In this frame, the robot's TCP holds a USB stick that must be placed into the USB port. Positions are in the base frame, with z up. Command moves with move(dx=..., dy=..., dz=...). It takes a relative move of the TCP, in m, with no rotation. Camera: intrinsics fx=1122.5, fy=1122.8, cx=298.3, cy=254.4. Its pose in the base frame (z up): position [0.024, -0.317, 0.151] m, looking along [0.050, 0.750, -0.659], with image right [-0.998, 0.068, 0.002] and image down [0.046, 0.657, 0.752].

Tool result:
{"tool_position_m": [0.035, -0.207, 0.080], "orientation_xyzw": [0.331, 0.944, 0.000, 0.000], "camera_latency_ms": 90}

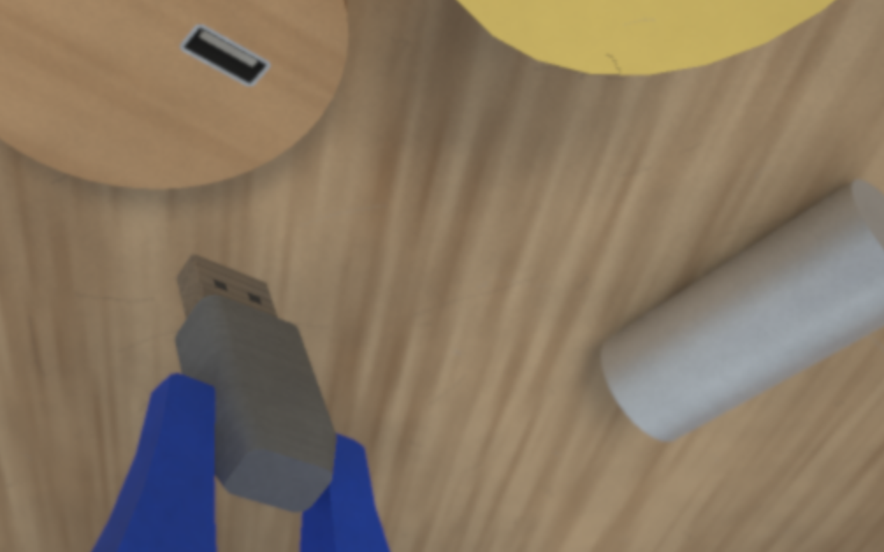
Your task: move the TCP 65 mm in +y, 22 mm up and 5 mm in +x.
move(dx=0.005, dy=0.065, dz=0.022)
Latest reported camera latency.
90 ms
